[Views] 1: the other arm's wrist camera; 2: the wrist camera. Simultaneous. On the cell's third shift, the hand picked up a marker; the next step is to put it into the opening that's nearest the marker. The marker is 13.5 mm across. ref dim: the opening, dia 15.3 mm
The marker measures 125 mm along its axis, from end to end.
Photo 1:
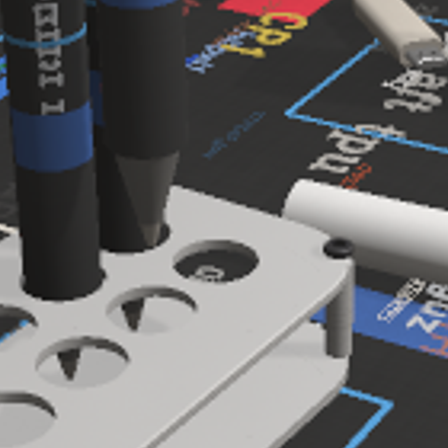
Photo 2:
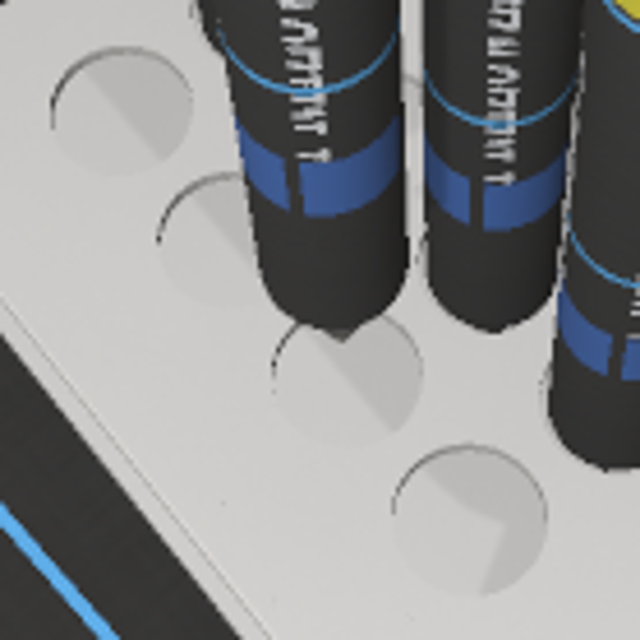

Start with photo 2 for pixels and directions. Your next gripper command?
It's lined up and straight, so push it straight in.
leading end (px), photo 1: (151, 244)
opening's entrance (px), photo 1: (151, 309)
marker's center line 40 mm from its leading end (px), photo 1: (140, 22)
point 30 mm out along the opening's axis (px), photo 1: (143, 150)
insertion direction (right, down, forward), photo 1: [0.03, 0.88, 0.47]
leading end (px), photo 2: (341, 336)
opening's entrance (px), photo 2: (346, 375)
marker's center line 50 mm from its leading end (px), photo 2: (319, 112)
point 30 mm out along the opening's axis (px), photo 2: (335, 261)
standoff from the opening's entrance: 12.5 mm
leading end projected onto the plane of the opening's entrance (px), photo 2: (345, 380)
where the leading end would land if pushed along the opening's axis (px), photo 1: (154, 309)
